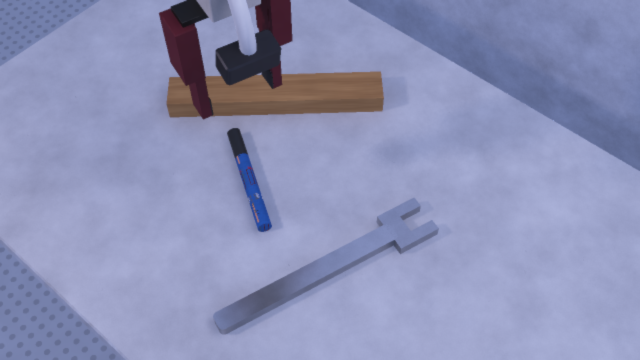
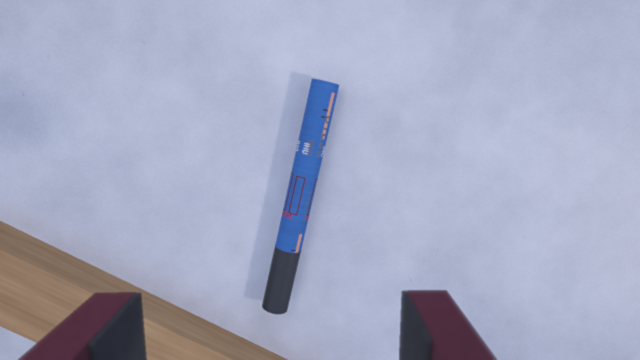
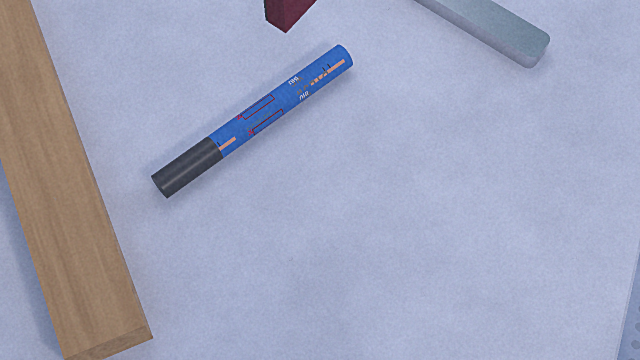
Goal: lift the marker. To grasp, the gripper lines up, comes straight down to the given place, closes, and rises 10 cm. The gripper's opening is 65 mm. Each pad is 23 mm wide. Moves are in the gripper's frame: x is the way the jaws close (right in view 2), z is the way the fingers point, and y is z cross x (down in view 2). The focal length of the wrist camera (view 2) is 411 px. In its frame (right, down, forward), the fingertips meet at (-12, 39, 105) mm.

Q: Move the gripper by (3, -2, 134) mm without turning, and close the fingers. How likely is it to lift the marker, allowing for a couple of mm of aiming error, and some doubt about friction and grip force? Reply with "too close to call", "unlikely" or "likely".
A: unlikely

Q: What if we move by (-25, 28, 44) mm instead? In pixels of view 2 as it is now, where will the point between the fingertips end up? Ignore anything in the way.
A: (217, 337)

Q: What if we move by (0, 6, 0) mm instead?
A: (273, 353)

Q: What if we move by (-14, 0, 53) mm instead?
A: (248, 257)

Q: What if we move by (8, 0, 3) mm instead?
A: (306, 326)

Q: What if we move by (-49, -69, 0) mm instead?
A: (48, 54)
